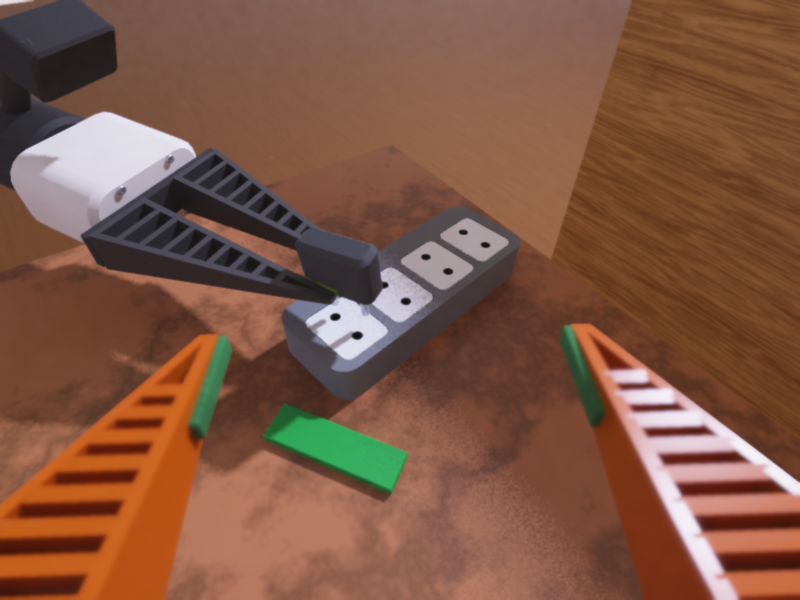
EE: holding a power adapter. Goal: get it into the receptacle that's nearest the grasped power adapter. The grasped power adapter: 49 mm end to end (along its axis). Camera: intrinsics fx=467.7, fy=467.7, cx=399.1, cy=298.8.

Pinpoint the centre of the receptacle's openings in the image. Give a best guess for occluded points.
(346,326)
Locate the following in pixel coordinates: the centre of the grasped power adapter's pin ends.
(350,308)
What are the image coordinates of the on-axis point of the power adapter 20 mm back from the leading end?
(344,284)
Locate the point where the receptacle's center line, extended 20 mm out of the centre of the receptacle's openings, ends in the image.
(343,300)
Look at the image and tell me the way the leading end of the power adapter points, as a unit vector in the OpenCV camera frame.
[0.07, 0.64, 0.77]
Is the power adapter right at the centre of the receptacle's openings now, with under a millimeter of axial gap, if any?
no
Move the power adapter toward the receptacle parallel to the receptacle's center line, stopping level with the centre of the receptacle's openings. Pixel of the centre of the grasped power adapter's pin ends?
(351,319)
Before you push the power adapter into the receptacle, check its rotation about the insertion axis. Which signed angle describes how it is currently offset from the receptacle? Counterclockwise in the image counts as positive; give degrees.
+19°
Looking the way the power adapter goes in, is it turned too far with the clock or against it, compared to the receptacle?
Against it
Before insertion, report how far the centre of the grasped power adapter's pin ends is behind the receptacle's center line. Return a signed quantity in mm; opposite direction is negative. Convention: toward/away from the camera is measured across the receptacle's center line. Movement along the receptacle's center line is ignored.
4.6
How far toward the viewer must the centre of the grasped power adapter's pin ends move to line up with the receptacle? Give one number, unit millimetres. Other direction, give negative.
4.6
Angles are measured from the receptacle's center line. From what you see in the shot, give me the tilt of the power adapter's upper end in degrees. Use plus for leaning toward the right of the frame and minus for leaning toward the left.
-5°
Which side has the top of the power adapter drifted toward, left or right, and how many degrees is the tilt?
Left, 5°
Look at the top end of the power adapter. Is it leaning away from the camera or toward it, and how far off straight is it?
Toward the camera, 4 degrees
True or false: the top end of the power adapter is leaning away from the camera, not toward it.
False
